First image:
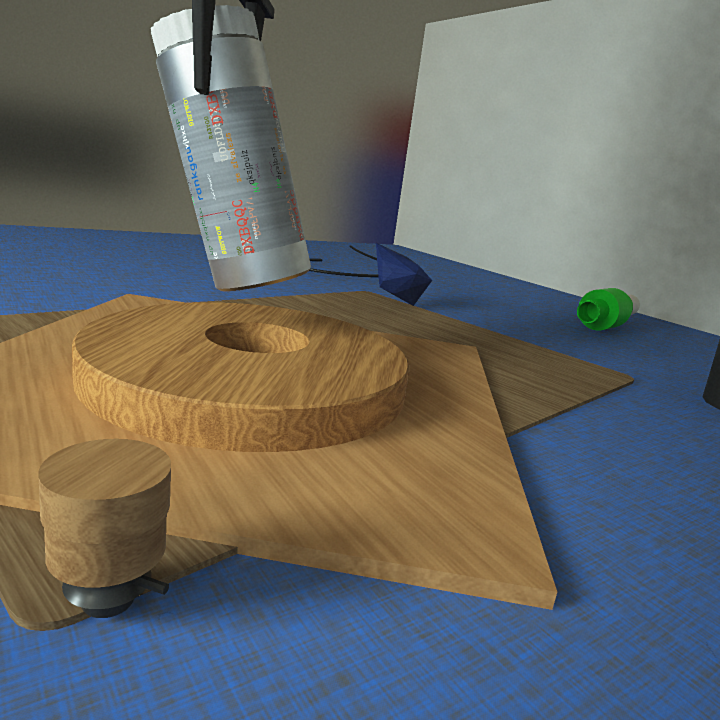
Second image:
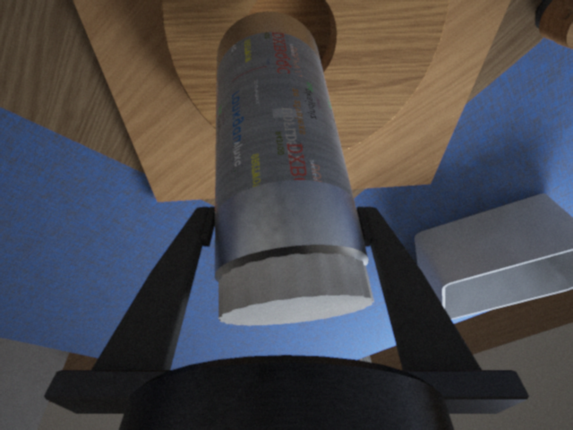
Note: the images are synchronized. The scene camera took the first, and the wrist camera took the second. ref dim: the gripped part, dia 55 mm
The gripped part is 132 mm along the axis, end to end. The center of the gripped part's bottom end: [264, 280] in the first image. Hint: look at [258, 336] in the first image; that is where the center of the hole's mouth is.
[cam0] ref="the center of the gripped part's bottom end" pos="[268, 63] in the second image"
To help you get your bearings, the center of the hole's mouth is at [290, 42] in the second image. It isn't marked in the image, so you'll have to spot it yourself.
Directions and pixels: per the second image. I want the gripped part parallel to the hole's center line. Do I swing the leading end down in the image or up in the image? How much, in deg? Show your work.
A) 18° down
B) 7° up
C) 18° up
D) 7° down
Leading end at [268, 63]
50 mm back along its center line: [275, 132]
If it were straight, that would be at [274, 101]
The difference has a component of 33.3 px down in the image
At about 2.12 px/mm, that's 33.3 / 2.12 = 15.7 mm
Its back end leans asin(15.7 / 50) = 18° that way, so its leading end points up in the image
Answer: A

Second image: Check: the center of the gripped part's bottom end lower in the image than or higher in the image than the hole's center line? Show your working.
Leading end at [268, 63], hole at [290, 42]
Gap along the axis ≈ 29.0 mm
Pushed straight in, it lands at [265, 48]
Its miss has a component of 5.1 px down in the image
Scale that way ≈ 1.81 px/mm
Offset = 5.1 / 1.81 = 2.8 mm
Answer: lower

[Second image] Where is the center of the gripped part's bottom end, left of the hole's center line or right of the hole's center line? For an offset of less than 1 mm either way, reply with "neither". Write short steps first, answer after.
Leading end at [268, 63], hole at [290, 42]
Gap along the axis ≈ 29.0 mm
Pushed straight in, it lands at [265, 48]
Its miss has a component of 25.6 px left
Scale that way ≈ 1.61 px/mm
Offset = 25.6 / 1.61 = 15.9 mm
Answer: left

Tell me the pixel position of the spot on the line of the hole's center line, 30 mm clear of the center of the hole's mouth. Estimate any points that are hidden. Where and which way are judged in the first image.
[262, 283]

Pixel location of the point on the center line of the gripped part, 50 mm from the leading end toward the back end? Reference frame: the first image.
[243, 190]

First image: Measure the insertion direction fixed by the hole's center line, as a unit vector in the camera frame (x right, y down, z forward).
[-0.13, 0.94, 0.30]

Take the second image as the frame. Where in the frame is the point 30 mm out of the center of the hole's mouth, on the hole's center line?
[297, 57]

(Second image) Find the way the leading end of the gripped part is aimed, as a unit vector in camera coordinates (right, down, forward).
[-0.10, -0.88, 0.46]

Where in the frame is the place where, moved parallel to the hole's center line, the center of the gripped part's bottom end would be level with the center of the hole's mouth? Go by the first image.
[260, 328]

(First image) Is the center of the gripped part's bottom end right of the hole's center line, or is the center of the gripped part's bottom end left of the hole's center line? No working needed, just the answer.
right

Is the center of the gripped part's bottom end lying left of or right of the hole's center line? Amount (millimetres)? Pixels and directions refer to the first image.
right, 1.1 mm
